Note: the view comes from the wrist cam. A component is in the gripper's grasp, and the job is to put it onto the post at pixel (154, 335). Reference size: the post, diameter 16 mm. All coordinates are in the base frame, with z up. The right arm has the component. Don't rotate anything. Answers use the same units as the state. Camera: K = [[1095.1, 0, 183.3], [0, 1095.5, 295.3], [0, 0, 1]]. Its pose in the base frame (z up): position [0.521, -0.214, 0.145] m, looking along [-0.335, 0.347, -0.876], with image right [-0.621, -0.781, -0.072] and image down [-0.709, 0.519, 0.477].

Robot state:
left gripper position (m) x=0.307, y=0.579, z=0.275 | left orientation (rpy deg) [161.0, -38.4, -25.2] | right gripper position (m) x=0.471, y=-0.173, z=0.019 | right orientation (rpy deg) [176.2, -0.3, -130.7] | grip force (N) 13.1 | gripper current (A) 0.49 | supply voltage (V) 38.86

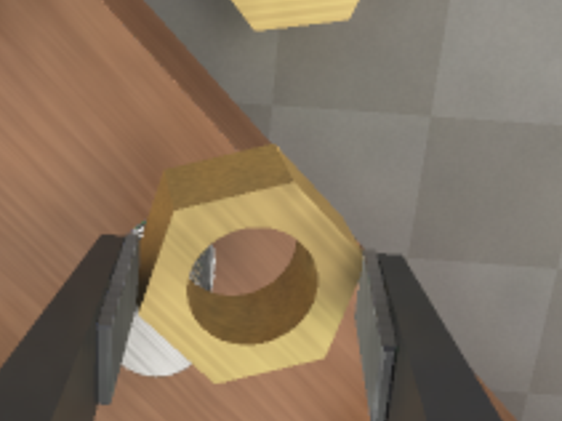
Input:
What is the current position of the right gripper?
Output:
x=0.471, y=-0.173, z=0.019
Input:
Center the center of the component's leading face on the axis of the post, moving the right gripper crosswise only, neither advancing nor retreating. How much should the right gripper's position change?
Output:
x=-0.006, y=0.020, z=0.000
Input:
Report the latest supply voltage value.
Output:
38.86 V
